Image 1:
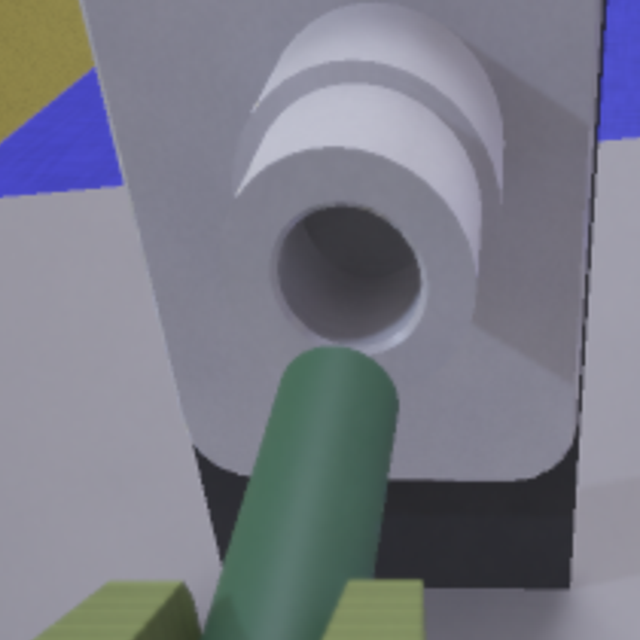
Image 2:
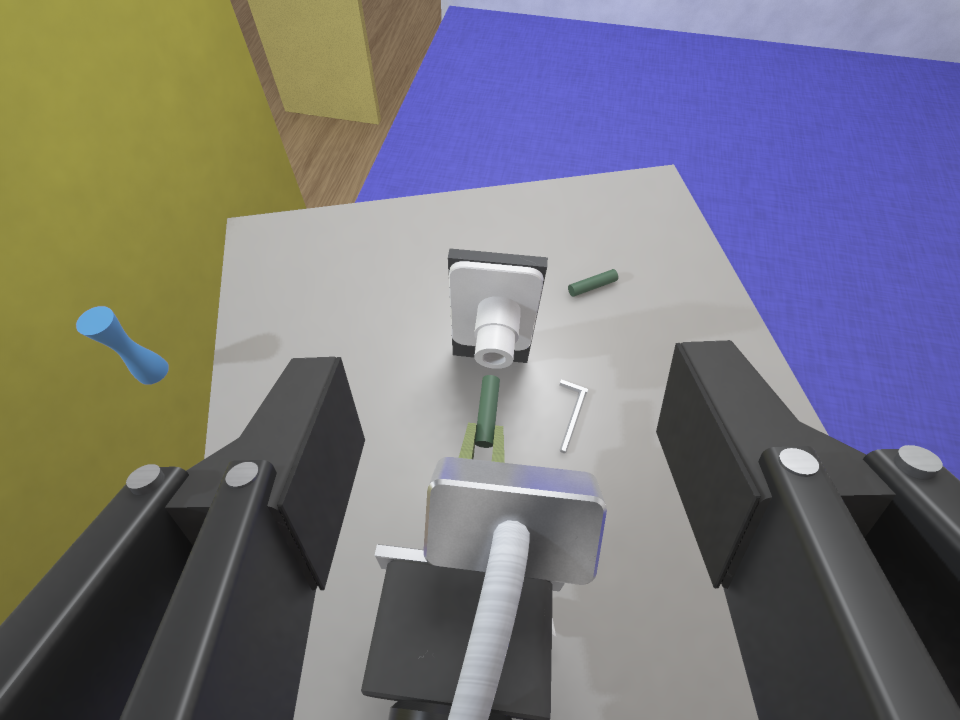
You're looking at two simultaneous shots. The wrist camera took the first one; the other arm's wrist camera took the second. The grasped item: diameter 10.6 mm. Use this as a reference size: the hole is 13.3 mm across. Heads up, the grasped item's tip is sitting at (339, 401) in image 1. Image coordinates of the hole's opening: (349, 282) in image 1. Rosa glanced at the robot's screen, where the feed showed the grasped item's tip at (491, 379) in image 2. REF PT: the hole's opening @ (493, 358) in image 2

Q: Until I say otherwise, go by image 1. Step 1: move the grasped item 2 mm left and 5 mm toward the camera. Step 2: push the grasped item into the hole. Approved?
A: Yes. It's already straight, so go ahead.
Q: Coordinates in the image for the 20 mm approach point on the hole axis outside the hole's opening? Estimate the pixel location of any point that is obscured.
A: (320, 395)
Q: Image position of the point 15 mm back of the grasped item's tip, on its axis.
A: (316, 500)
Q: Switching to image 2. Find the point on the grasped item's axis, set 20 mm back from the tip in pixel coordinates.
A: (487, 409)
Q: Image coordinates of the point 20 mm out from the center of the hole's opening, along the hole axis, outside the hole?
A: (490, 388)
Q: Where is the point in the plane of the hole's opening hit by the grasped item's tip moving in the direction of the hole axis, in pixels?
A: (492, 363)
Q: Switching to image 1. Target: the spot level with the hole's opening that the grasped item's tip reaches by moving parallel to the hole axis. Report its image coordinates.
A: (353, 340)
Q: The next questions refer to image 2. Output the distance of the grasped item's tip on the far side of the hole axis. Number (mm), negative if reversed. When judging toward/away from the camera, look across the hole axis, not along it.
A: 6
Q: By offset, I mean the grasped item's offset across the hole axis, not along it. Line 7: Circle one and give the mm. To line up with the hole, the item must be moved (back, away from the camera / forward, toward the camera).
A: Forward, toward the camera, 6 mm
